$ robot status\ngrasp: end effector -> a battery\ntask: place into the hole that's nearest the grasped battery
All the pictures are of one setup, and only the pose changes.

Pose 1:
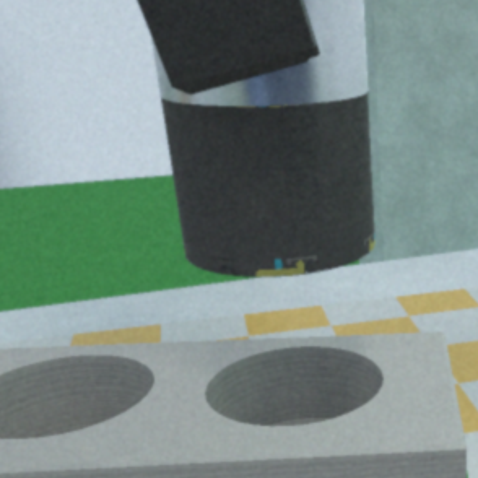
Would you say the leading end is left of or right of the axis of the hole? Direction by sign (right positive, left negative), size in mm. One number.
0.0
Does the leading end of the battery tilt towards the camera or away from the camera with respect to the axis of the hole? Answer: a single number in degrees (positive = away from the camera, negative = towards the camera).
0.0

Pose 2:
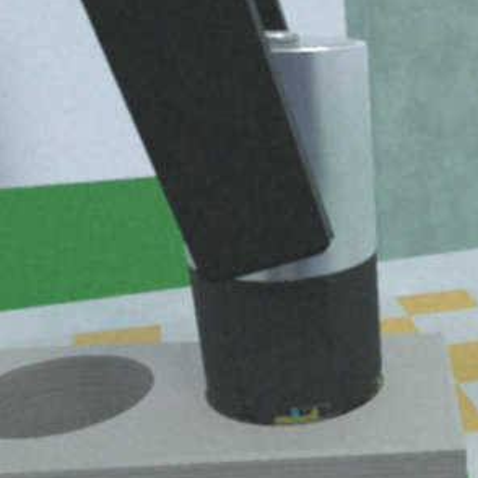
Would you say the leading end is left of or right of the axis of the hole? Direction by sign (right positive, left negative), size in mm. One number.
0.2
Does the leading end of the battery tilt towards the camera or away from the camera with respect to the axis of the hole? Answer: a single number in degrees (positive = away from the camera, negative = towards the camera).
0.0

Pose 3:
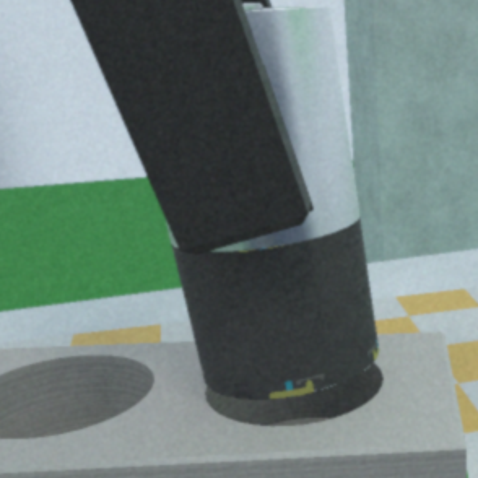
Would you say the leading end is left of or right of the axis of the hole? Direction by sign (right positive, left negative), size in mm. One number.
-0.1
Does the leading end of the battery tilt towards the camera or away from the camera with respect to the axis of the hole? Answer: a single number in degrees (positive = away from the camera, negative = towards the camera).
-3.9

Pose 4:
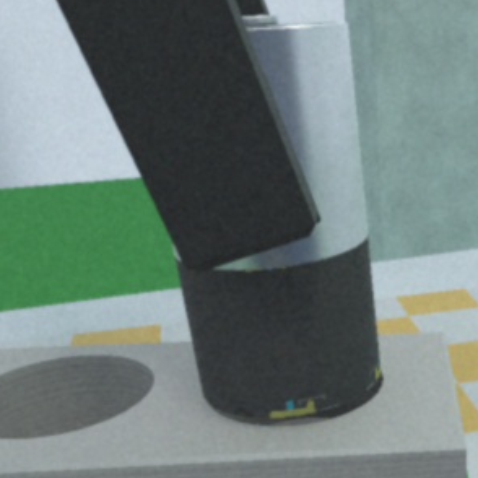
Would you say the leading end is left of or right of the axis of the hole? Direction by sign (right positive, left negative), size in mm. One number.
-0.4
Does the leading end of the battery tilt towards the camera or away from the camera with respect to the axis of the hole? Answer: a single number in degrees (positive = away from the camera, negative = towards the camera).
-1.6

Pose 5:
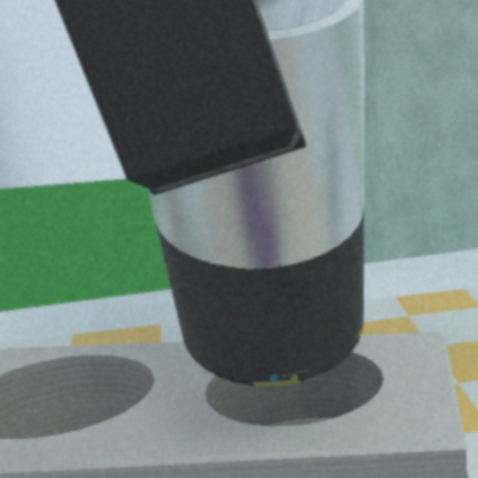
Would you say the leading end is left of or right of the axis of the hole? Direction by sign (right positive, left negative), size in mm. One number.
-2.7
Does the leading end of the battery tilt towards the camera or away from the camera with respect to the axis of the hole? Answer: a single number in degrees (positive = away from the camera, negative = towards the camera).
21.0
